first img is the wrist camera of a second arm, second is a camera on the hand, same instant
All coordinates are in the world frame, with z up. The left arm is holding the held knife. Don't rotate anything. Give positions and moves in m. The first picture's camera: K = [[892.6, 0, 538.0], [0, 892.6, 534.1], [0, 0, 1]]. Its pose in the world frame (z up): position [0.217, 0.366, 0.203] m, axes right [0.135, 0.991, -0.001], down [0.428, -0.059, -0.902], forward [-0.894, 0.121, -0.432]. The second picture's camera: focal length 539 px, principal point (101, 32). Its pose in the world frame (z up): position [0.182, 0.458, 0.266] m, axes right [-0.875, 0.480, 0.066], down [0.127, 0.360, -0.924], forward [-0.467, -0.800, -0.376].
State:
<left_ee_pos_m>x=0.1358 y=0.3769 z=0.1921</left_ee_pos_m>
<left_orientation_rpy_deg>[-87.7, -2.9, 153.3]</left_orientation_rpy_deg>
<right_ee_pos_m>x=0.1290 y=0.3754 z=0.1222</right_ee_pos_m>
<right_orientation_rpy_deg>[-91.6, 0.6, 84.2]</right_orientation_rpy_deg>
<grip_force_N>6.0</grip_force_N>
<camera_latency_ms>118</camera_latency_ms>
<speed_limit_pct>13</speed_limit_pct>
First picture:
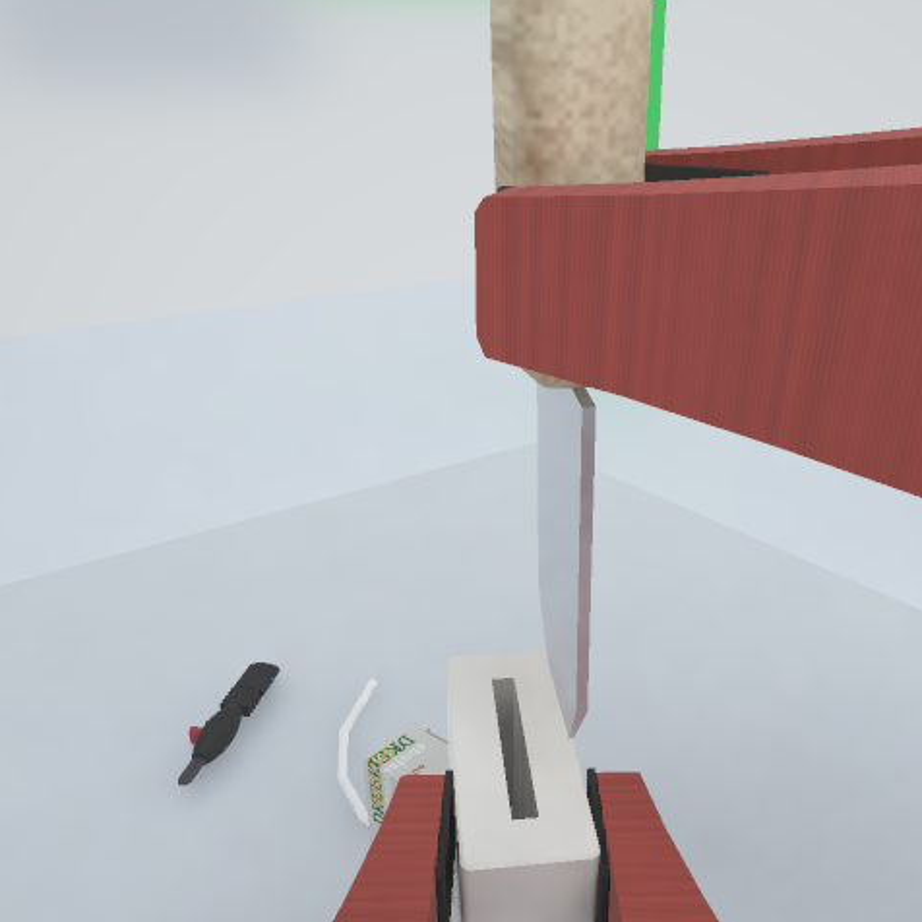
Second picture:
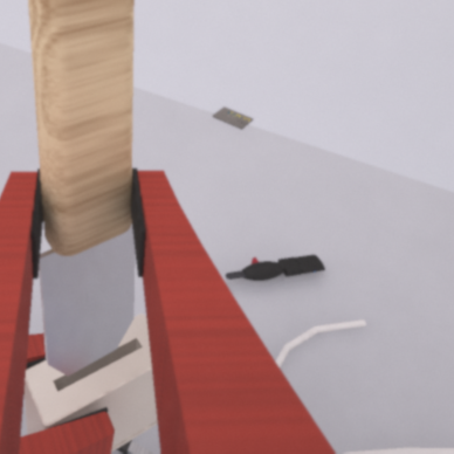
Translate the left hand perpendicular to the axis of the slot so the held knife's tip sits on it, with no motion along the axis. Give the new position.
x=0.1311 y=0.3720 z=0.1925

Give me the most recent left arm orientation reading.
[-87.7, -2.9, 153.3]

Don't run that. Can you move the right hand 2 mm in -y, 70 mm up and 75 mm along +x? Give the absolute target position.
x=0.2040 y=0.3734 z=0.1922
